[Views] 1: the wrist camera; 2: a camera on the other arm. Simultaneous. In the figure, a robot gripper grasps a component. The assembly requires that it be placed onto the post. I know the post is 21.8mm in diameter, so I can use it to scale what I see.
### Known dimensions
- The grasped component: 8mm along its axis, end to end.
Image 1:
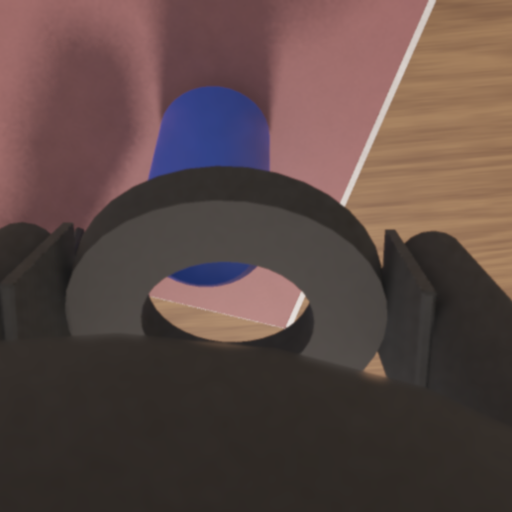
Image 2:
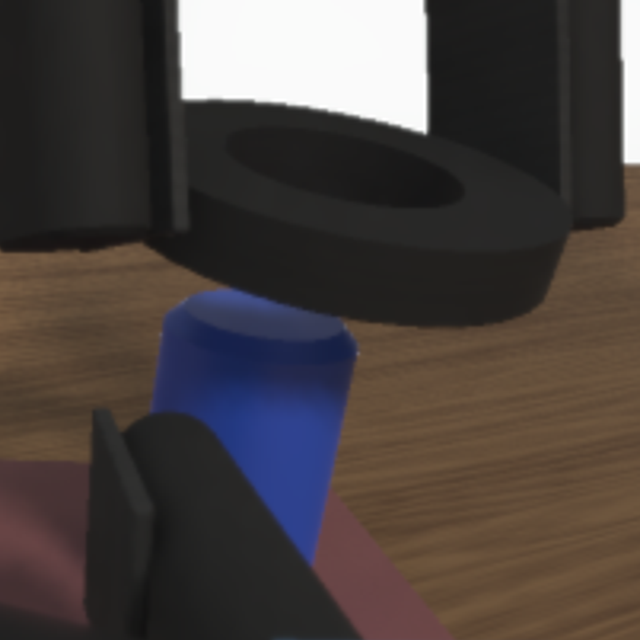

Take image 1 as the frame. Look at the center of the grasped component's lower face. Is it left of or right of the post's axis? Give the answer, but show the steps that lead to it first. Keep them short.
Leading end at (230, 287), post at (202, 242)
Gap along the axis ≈ 9.3 mm
Pushed straight on, it lands at (232, 252)
Its miss has a component of 30.5 px right
Scale that way ≈ 6.12 px/mm
Offset = 30.5 / 6.12 = 5.0 mm
Answer: right

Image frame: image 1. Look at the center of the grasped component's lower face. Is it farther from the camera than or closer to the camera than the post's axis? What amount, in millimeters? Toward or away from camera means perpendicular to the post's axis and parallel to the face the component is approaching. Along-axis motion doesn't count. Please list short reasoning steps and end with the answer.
Image 1: leading end at (230, 287), post at (202, 242)
Image 2: leading end at (324, 234), post at (263, 313)
Let g be the gap along the axis, d the offset away from image 1's camera, and s the offset to the right in image 1
s ≈ 5.0 mm
In image 1 it looks 6.4 mm out along the axis: 0.58 g + 0.81 d - 0.03 s = 6.4
In image 2 it looks 9.4 mm out along the axis: 0.96 g - 0.24 d + 0.15 s = 9.4
Solving: g = 9.4 mm, d = 1.4 mm
Answer: farther, 1.4 mm

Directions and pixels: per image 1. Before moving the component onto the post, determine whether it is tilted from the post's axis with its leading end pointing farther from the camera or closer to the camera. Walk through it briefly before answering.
If it were straight, the component would be seen about 39° from end-on
It's seen about 45° from end-on
Its tail end leans 45 - 39 = 6° farther from the camera, so its leading end points closer to the camera
Answer: closer

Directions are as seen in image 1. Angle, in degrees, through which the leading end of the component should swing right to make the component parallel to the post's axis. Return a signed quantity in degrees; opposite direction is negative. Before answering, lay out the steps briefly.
Leading end at (230, 287)
10 mm back along its center line: (227, 335)
If it were straight, that would be at (227, 329)
The difference has a component of 0.7 px right
At about 6.84 px/mm, that's 0.7 / 6.84 = 0.1 mm
Its tail end leans asin(0.1 / 10) = 1° that way, so its leading end points left
Answer: 1
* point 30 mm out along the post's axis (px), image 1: (187, 372)
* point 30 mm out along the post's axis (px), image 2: (313, 30)
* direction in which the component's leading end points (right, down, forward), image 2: [-0.14, 0.85, 0.50]
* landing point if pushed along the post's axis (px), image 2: (308, 317)
